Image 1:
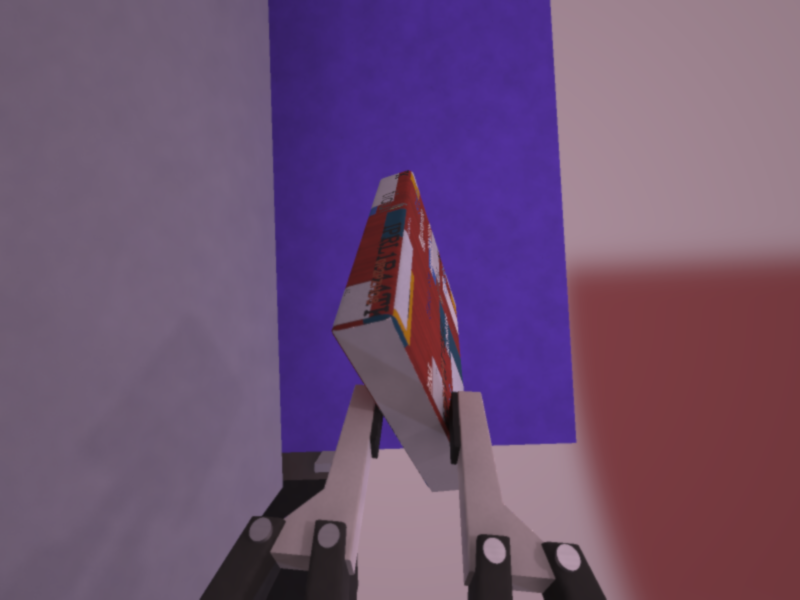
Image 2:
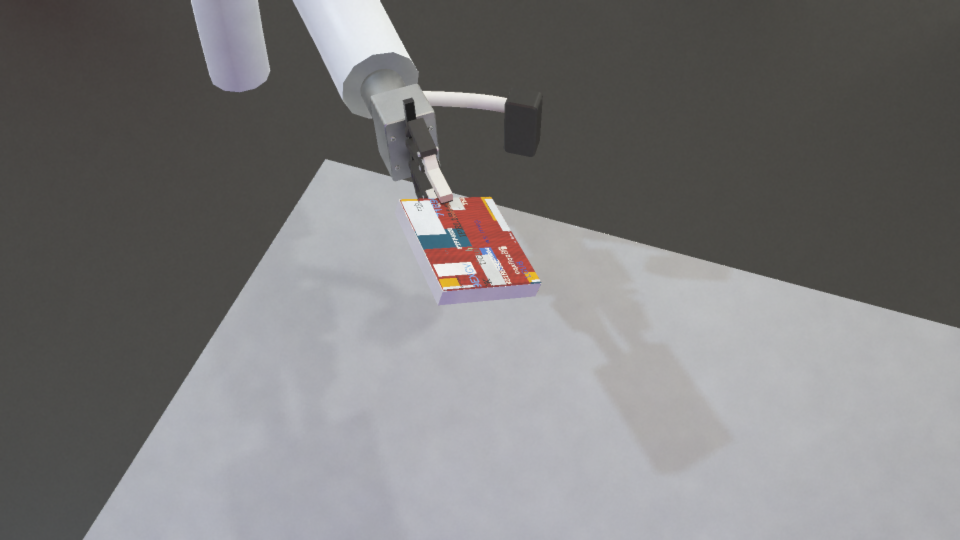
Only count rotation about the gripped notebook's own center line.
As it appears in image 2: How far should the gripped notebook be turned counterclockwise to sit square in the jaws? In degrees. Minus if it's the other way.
20
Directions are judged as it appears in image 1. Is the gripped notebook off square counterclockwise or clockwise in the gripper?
counterclockwise
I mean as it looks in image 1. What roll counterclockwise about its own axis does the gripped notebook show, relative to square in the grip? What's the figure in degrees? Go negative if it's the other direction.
20
